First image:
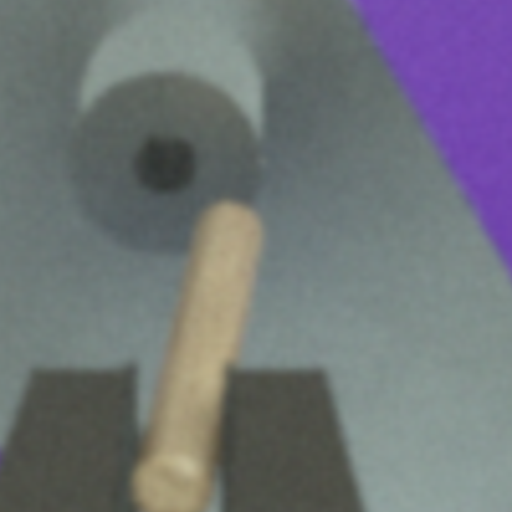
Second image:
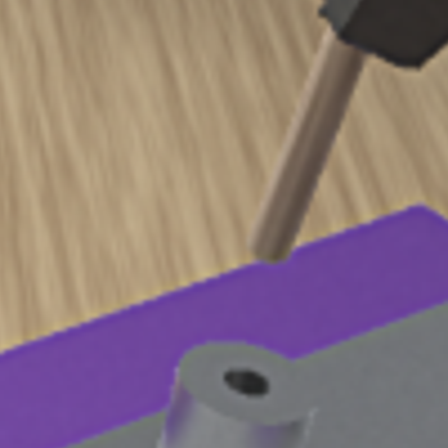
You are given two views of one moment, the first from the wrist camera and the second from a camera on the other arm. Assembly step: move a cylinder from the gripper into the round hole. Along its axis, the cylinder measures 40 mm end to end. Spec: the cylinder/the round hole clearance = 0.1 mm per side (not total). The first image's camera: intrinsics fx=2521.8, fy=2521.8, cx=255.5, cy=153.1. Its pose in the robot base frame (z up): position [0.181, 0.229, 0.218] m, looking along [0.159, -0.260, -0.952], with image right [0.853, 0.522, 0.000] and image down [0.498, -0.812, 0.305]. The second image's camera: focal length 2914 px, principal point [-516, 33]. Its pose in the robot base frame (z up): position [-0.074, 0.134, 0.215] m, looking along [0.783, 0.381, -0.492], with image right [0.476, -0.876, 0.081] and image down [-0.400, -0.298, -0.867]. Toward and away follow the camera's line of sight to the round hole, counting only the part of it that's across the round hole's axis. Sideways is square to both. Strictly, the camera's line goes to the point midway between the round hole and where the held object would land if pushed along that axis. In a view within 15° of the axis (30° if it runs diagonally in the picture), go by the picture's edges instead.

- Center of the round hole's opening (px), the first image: [165, 164]
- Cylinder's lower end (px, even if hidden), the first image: [230, 230]
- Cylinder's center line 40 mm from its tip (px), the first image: [170, 495]
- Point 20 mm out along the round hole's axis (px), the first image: [155, 250]
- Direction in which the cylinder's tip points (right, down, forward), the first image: [0.08, -0.37, 0.93]
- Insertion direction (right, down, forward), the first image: [0.00, -0.31, 0.95]
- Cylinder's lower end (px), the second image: [266, 253]
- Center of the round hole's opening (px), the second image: [247, 382]
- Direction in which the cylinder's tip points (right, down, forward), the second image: [-0.15, 0.82, 0.55]
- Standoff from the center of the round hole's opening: 13.8 mm
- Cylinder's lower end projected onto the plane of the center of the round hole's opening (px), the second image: [240, 354]
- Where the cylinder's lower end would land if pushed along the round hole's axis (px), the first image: [231, 172]
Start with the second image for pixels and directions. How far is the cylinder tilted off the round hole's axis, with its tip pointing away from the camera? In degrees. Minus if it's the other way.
+3
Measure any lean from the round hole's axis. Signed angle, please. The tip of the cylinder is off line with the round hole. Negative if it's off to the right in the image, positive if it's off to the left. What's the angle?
5°
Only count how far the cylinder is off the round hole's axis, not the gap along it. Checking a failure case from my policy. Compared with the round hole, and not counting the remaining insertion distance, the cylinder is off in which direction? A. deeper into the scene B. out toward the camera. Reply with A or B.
A
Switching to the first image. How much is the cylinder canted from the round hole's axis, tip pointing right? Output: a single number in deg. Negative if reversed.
+4
